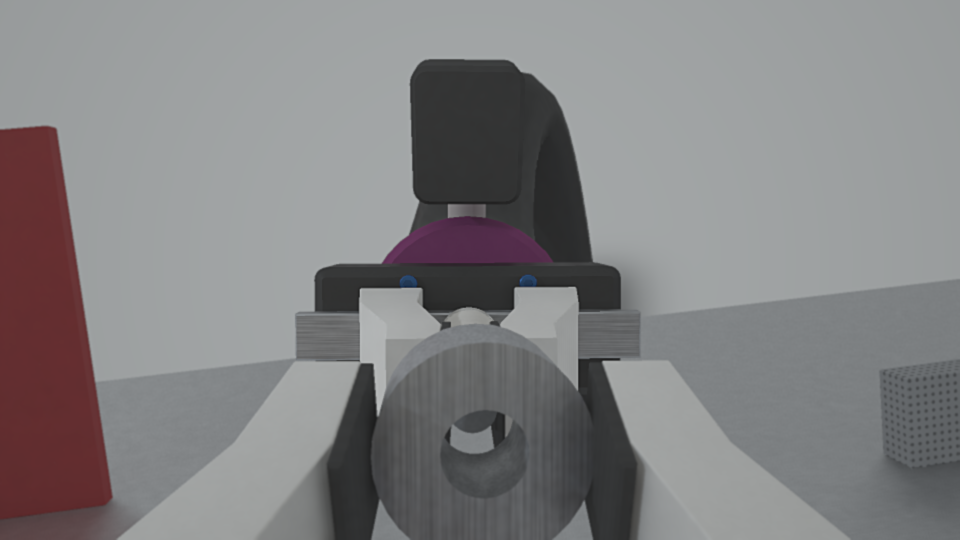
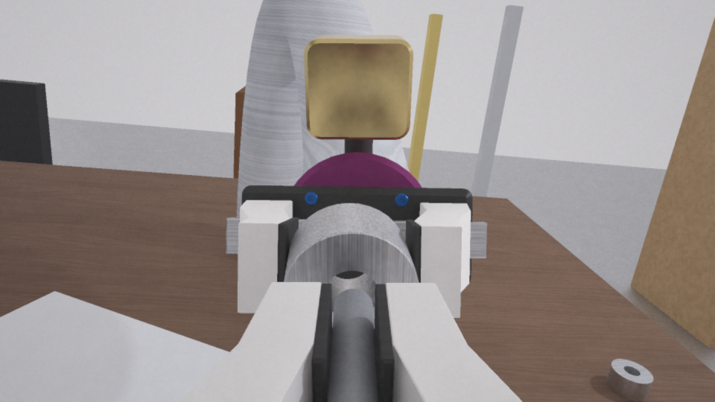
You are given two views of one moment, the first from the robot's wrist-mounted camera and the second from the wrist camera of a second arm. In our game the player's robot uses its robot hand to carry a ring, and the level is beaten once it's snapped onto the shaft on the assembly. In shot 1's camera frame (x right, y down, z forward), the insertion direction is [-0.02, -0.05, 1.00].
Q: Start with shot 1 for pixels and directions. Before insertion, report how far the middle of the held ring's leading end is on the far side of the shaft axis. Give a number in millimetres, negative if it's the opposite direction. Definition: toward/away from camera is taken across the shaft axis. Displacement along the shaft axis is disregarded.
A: 0

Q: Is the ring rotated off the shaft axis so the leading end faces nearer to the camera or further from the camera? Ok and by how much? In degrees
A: 0°

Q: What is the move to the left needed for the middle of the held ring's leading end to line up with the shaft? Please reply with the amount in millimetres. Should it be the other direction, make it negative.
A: 0

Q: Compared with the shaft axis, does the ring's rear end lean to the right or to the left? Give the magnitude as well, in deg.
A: right, 3°

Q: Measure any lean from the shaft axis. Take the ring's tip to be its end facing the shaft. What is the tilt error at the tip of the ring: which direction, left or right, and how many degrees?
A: Left, 3°
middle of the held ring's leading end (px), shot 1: (475, 416)
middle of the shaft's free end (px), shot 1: (472, 409)
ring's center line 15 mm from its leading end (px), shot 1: (483, 449)
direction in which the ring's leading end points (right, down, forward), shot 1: [-0.07, -0.05, 1.00]
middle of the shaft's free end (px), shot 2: (353, 305)
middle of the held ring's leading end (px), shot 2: (351, 294)
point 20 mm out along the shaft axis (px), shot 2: (353, 260)
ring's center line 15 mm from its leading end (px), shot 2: (348, 261)
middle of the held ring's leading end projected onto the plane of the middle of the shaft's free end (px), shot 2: (351, 305)
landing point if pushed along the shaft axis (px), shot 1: (475, 409)

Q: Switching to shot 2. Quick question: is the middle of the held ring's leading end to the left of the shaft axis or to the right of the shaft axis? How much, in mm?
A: 0 mm

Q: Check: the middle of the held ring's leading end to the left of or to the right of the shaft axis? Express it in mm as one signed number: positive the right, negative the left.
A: 0
